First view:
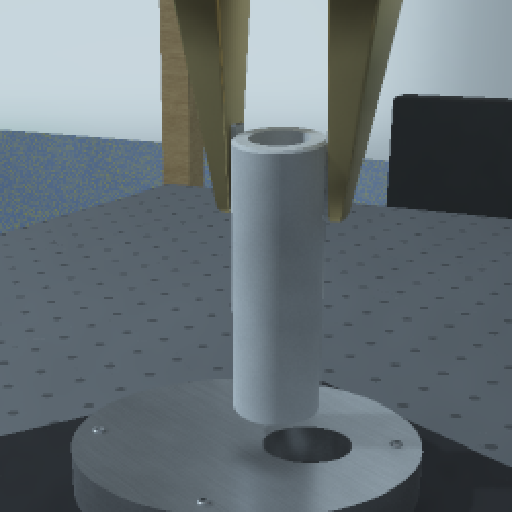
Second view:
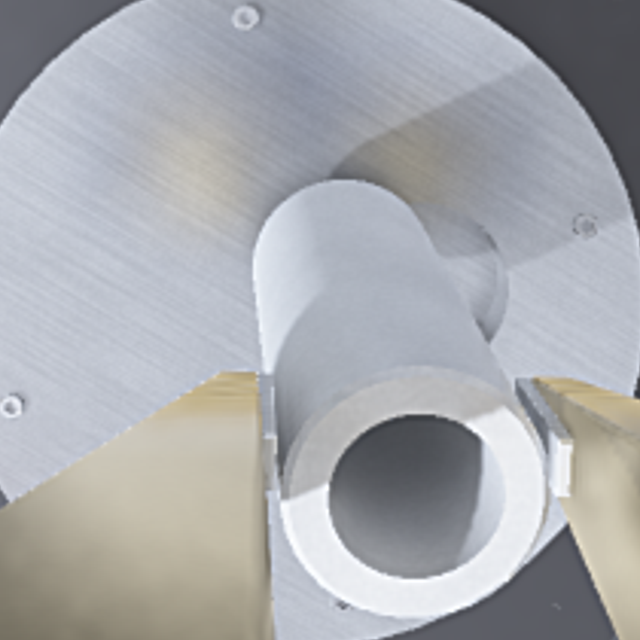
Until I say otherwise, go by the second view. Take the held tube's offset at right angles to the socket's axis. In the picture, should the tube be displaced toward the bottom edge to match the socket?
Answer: Yes
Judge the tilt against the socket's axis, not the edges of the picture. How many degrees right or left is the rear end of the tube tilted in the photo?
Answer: 1.7° right.
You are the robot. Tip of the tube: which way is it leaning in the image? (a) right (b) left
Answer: b
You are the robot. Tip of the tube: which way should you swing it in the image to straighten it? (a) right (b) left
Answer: a
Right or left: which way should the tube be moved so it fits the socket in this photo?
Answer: right
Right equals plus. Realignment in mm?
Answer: 12.8 mm
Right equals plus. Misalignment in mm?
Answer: -12.8 mm
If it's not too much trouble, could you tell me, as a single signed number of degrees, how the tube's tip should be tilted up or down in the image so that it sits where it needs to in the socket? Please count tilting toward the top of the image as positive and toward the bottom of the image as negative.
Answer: -5.7°
